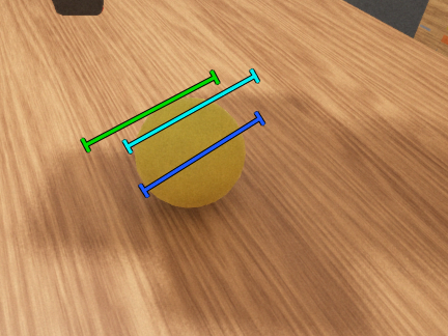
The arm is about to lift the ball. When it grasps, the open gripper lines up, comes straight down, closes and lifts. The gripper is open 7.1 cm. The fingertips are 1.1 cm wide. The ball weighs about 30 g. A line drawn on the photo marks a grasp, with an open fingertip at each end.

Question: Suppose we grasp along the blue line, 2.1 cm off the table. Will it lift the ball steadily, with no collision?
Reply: Yes.
